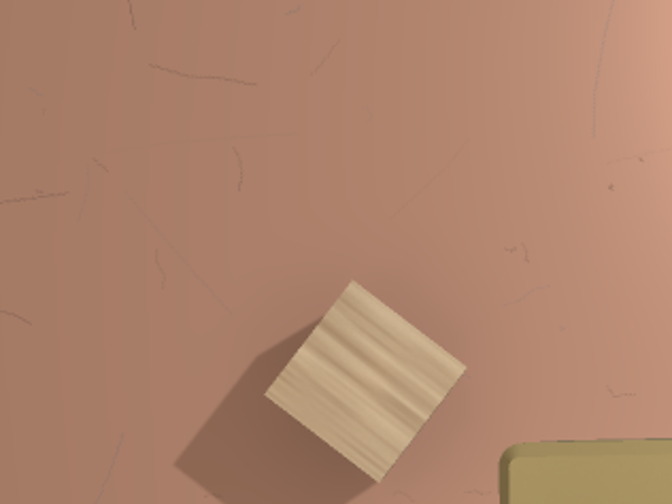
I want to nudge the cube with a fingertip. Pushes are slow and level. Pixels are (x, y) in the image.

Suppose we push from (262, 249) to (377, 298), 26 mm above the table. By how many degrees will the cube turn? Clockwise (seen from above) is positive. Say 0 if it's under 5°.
23
